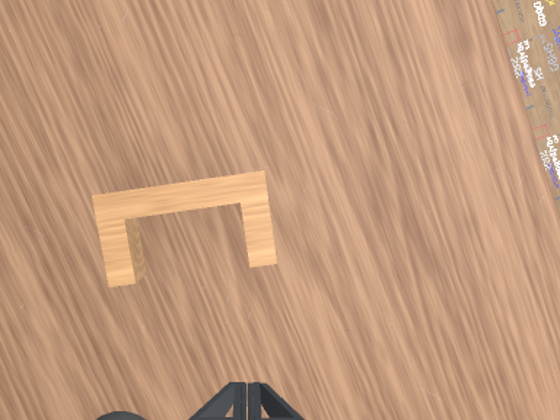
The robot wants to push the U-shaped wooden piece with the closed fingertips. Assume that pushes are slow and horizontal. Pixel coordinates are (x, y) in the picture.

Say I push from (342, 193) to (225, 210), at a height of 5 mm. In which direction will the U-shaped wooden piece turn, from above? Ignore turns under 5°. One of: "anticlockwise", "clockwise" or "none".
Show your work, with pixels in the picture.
In the picture, it goes mostly left.
The center of mass is at (186, 215).
The push's line passes through the center of mass.
Pushing left, through the center of mass, slides it with almost no turn.
Answer: none
